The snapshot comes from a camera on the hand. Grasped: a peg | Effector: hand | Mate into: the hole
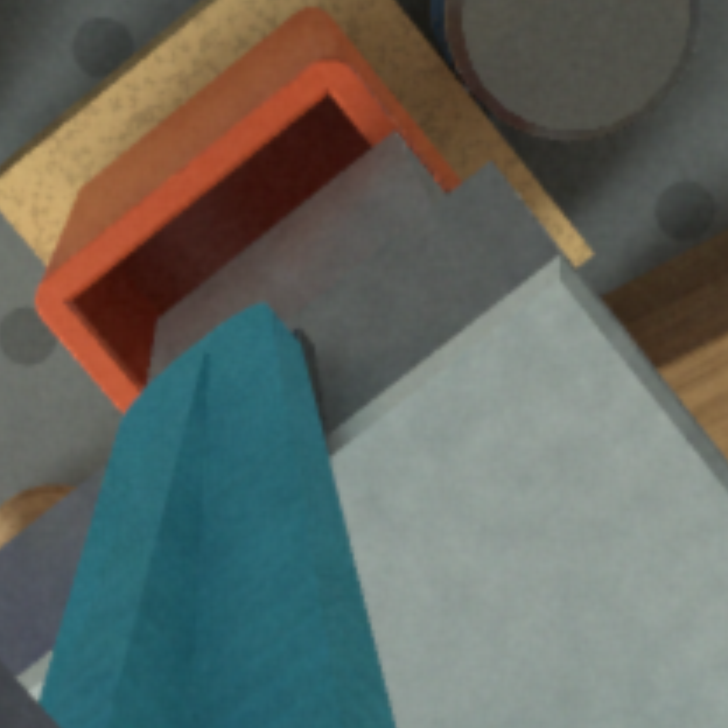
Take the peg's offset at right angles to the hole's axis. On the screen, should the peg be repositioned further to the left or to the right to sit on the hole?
It should be repositioned further to the left.
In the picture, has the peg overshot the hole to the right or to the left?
It has overshot to the right.
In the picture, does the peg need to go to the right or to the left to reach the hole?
It needs to go to the left.
